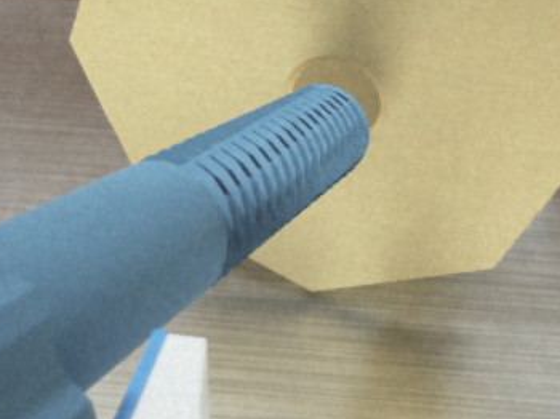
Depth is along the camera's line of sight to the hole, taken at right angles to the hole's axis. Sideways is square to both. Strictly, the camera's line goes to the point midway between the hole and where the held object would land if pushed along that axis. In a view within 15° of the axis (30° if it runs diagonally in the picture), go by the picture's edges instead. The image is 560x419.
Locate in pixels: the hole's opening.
(333, 106)
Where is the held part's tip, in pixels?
(326, 129)
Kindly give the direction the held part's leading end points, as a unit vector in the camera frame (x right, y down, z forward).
[0.38, -0.19, 0.90]
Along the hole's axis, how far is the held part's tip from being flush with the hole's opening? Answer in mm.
13.2 mm
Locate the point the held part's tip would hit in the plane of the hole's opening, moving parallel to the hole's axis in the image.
(340, 102)
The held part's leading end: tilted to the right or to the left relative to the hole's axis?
right
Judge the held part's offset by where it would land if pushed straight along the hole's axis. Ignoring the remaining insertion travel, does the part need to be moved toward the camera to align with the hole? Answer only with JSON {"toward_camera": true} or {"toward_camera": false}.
{"toward_camera": false}
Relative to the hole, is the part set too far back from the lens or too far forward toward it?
Too far forward toward the lens, 1.7 mm.
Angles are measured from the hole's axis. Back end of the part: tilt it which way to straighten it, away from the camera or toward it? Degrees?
Away from the camera, 7°
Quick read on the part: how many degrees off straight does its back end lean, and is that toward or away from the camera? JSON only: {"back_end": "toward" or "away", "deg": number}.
{"back_end": "toward", "deg": 7}
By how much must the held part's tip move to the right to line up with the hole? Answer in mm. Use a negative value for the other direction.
-0.9
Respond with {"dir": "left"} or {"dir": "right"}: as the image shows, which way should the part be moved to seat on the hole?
{"dir": "left"}
